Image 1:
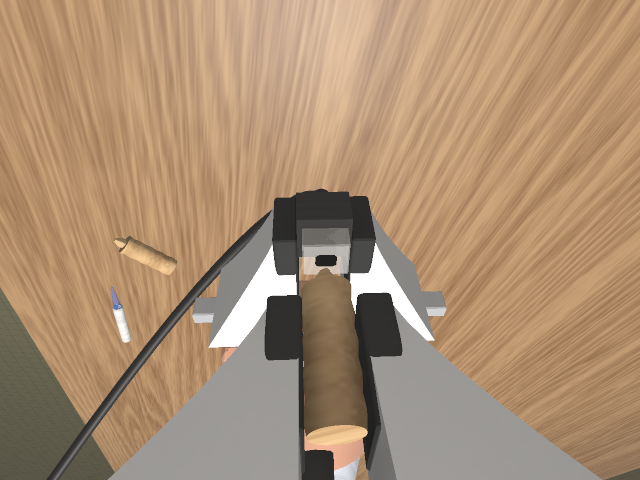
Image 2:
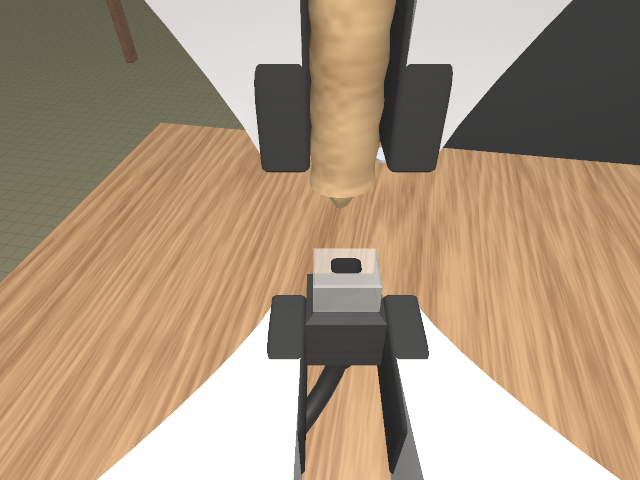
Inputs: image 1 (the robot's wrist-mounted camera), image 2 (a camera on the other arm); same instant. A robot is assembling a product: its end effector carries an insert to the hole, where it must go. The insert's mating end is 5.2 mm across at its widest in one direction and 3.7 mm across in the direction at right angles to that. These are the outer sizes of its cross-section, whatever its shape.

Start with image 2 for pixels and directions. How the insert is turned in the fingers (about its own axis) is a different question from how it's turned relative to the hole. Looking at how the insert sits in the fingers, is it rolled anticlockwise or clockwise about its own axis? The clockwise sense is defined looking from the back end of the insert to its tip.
Anticlockwise
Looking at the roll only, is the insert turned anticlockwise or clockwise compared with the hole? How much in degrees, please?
32° anticlockwise
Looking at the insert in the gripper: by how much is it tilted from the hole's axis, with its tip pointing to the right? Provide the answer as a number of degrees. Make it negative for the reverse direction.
-1
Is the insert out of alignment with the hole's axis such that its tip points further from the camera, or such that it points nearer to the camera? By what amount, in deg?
4° further
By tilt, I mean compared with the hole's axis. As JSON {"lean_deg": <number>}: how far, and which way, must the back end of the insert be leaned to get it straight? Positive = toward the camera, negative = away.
{"lean_deg": -4}
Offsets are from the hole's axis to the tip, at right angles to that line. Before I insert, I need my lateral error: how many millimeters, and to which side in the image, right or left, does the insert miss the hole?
2 mm, left
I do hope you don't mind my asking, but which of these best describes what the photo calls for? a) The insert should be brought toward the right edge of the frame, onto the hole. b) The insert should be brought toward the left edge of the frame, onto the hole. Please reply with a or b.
a
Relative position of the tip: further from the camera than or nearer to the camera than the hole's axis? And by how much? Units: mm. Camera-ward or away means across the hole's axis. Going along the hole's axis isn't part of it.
6 mm further
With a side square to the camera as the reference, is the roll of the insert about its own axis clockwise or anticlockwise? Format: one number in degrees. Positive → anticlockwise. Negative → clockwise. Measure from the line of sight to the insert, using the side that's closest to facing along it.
36
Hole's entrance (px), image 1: (326, 260)
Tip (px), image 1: (324, 270)
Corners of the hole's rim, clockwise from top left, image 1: (315, 255), (337, 254), (336, 266), (315, 266)
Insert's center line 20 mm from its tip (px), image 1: (329, 344)
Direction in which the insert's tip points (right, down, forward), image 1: [-0.05, -0.73, 0.69]
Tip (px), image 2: (341, 205)
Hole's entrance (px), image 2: (346, 265)
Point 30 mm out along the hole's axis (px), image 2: (354, 114)
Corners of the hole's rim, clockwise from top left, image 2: (330, 258), (360, 258), (362, 273), (331, 273)
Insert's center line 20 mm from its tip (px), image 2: (346, 104)
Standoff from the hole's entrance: 10 mm
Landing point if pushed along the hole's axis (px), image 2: (339, 244)
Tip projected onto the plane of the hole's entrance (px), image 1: (322, 243)
